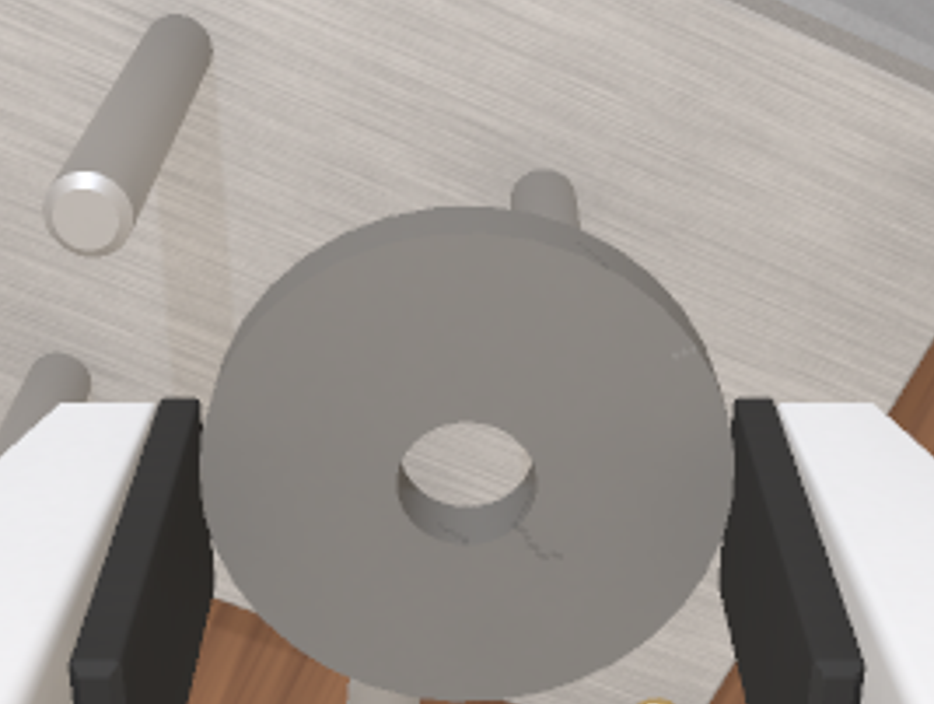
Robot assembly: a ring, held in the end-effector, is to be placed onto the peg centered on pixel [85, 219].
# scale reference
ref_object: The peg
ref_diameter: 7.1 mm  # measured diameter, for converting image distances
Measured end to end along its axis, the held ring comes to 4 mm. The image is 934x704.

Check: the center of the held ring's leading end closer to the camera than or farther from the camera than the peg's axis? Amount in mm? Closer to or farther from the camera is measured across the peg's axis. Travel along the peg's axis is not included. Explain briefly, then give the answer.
Leading end at x=466, y=448, peg at x=85, y=219
Gap along the axis ≈ 40.4 mm
Pushed straight on, it lands at x=466, y=200
Its miss has a component of 125.4 px closer to the camera
Scale that way ≈ 12.13 px/mm
Offset = 125.4 / 12.13 = 10.3 mm
So: 10.3 mm closer
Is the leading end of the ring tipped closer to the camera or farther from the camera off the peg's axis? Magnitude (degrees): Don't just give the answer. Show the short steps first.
Leading end at x=466, y=448
10 mm back along its center line: x=466, y=539
If it were straight, that would be at x=466, y=539
The difference has a component of 0.0 px farther from the camera
At about 16.86 px/mm, that's 0.0 / 16.86 = 0.0 mm
Its rear end leans asin(0.0 / 10) = 0° that way
So: 0°
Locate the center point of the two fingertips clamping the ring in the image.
x=466, y=492
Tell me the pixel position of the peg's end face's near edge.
x=92, y=189
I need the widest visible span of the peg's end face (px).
68
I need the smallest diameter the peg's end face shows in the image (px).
60
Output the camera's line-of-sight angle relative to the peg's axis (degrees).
24
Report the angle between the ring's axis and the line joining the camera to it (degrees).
28
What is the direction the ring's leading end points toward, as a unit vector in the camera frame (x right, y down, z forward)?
[0.00, -0.48, 0.88]
